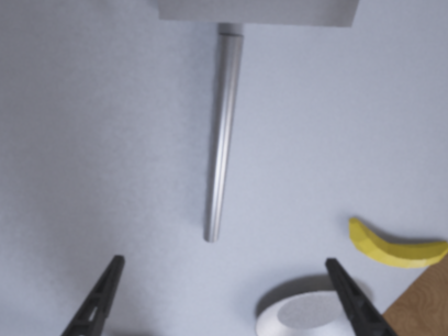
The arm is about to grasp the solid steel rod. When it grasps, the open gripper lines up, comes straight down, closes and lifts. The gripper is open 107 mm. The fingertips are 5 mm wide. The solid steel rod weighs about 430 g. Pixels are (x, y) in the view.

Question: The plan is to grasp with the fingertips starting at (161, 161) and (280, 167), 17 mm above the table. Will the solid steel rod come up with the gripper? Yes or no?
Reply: No
